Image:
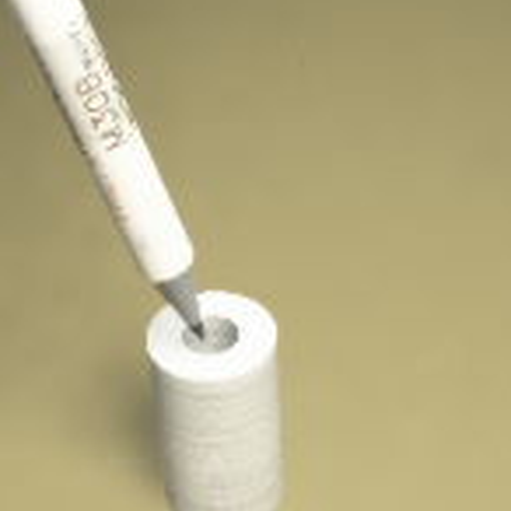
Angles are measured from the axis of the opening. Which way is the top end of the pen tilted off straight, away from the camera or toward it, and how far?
Away from the camera, 2 degrees
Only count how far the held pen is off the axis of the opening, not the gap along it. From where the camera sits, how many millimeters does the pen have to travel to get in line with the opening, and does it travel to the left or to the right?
1.4 mm, to the right
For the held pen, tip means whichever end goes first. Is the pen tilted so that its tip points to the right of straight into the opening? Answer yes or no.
yes
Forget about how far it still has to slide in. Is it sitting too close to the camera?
Yes
